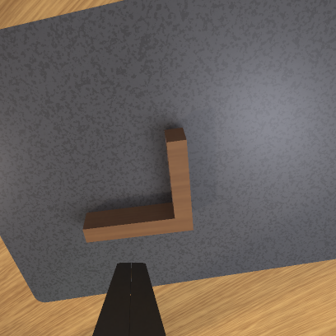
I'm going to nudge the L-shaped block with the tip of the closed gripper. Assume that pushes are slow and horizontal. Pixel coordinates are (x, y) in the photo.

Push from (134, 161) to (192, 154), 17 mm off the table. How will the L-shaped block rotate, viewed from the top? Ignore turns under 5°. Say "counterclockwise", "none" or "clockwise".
clockwise
